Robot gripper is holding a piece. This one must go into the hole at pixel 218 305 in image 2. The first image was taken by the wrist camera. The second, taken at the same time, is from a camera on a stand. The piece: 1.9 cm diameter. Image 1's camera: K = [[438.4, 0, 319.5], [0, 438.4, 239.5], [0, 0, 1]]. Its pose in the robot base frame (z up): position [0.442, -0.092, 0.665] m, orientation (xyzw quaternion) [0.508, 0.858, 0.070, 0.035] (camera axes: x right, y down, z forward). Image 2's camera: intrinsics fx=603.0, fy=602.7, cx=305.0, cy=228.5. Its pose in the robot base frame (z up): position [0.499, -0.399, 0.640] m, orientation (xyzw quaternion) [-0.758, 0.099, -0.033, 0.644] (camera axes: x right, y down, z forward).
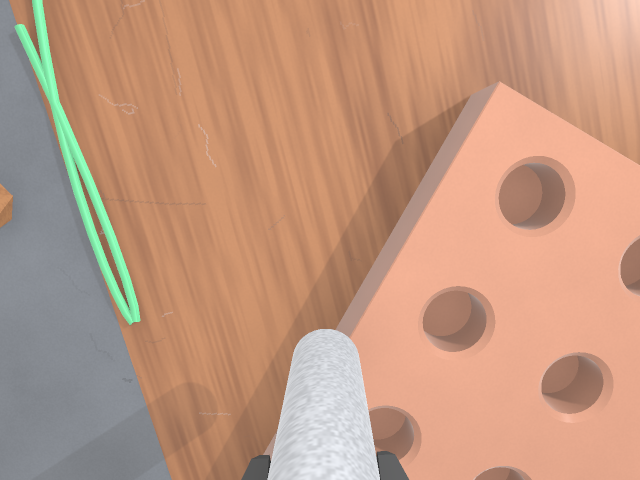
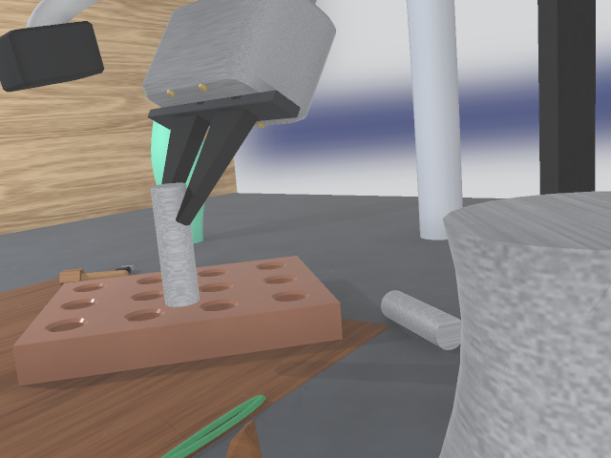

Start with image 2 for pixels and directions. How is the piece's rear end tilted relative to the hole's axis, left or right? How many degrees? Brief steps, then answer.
Tip at [182, 301]
50 mm back along its center line: [171, 213]
If it were straight, that would be at [172, 213]
The difference has a component of 0.4 px left
At about 1.88 px/mm, that's 0.4 / 1.88 = 0.2 mm
Its rear end leans asin(0.2 / 50) = 0° that way
Answer: 0°
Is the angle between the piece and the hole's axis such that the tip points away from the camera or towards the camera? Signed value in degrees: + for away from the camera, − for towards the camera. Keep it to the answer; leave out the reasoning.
2
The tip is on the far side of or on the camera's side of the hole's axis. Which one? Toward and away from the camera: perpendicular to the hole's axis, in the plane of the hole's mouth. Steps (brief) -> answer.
Image 2: tip at [182, 301], hole at [218, 305]
Image 1: tip at [325, 361], hole at [384, 440]
Let g be the gap along the axis, d the offset away from image 2's camera, and s the offset to the right in image 2
s ≈ -20.7 mm
In image 2 it looks 4.5 mm out along the axis: 0.96 g + 0.28 d + 0.01 s = 4.5
In image 1 it looks -10.5 mm across the axis (right is positive): 0.73 d - 0.68 s = -10.5
Solving: g = 14.7 mm, d = -33.7 mm
Answer: camera's side
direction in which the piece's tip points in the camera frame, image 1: [0.02, -0.13, 0.99]
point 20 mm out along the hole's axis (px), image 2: [215, 274]
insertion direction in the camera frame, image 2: [0.08, 0.98, 0.17]
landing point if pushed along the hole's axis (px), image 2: [185, 326]
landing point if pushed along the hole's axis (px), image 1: [324, 341]
